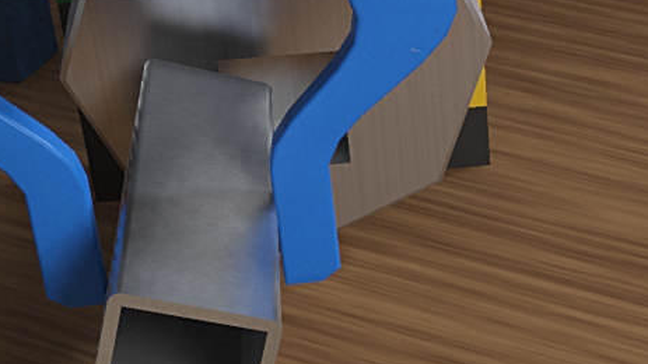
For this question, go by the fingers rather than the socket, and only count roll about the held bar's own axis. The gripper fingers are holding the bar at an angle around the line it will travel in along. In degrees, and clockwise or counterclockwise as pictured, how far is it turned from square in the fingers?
18 degrees, clockwise
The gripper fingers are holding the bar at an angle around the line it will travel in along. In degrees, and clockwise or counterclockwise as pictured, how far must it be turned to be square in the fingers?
18 degrees, counterclockwise
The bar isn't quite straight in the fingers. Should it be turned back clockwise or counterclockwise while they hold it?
It should be turned back counterclockwise, 18 degrees.
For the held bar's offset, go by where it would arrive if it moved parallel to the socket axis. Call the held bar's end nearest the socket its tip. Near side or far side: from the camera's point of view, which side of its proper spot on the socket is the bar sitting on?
Near side
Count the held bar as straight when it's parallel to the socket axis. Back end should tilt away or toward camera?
away
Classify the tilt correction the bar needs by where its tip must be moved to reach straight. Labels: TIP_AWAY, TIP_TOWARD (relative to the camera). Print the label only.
TIP_TOWARD
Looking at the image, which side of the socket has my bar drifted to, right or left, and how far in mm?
Left, 13.5 mm
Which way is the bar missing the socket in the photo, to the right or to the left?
It's missing it to the left.
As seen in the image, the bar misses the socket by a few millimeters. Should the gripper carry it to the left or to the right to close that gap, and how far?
To the right, 13.5 mm
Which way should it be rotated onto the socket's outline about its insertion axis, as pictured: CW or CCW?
CCW
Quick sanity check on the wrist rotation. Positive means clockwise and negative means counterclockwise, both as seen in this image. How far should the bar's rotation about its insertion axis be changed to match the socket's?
-18°
